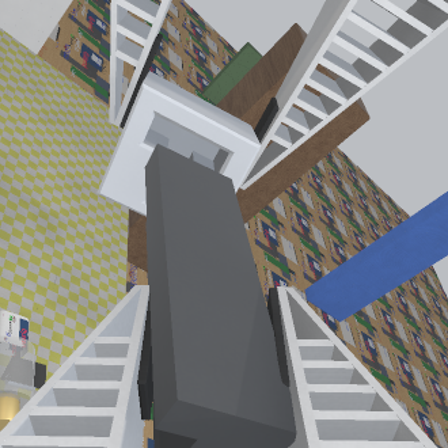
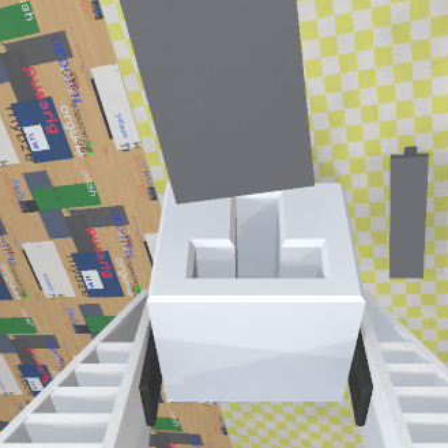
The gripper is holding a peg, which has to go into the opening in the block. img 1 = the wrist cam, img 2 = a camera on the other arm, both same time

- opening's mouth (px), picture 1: (175, 172)
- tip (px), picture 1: (176, 195)
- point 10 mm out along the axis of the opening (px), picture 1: (174, 182)
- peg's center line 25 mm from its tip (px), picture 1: (182, 250)
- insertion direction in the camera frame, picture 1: [-0.02, -0.51, 0.86]
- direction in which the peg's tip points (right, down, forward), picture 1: [-0.10, -0.68, 0.73]
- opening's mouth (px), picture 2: (257, 231)
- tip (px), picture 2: (247, 165)
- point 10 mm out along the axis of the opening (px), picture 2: (258, 185)
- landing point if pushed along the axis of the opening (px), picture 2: (248, 222)
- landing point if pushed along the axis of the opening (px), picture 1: (177, 182)
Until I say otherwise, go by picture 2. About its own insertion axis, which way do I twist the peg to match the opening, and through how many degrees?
Counterclockwise, through 2 degrees.
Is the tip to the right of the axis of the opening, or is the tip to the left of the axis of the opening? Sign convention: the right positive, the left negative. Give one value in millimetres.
-2
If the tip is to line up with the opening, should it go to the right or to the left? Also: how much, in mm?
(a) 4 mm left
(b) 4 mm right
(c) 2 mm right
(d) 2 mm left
c
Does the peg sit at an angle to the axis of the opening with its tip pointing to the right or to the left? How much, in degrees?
10° right
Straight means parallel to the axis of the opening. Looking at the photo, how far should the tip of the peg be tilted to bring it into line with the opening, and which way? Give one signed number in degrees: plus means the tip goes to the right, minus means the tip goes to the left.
-10°
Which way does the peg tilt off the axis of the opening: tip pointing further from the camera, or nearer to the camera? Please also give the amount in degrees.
9° nearer
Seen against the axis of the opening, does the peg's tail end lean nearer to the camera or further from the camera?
further
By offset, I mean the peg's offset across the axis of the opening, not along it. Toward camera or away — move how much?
2 mm toward the camera.
